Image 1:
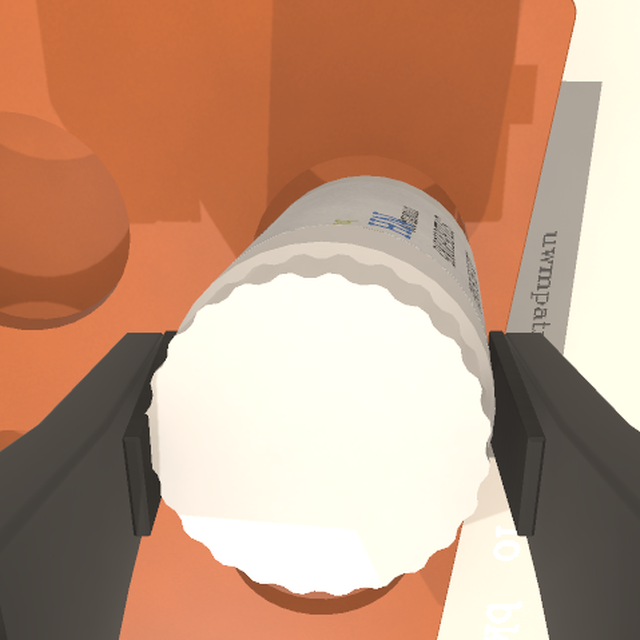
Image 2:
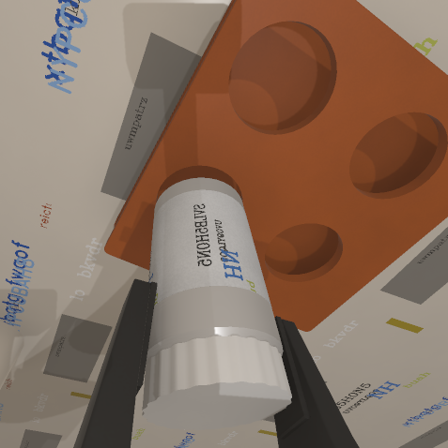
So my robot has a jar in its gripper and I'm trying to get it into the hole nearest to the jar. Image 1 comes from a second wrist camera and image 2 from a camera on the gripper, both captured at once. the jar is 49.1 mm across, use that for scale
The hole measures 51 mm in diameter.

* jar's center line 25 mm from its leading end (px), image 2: (202, 245)
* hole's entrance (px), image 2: (199, 204)
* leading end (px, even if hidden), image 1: (366, 285)
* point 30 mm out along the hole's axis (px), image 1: (366, 314)
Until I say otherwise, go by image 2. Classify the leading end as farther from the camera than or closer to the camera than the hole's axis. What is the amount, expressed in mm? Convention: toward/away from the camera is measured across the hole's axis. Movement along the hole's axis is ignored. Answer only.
2 mm closer
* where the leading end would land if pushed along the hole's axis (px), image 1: (365, 272)
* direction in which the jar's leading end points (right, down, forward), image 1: [0.11, -0.35, 0.93]
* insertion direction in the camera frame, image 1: [-0.01, -0.46, 0.89]
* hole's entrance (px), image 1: (360, 265)
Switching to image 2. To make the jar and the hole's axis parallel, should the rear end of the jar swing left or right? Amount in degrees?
4° left
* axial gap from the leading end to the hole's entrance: 9 mm
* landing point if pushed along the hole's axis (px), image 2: (198, 202)
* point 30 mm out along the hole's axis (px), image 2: (199, 237)
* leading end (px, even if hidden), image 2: (199, 210)
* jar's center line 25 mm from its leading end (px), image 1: (357, 314)
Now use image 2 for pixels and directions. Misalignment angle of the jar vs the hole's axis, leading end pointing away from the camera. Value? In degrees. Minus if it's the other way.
-9
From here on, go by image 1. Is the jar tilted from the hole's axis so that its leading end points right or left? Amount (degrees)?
6° right
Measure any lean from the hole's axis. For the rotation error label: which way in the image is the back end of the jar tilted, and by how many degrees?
Left, 6°
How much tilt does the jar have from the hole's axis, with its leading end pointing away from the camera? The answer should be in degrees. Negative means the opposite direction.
8
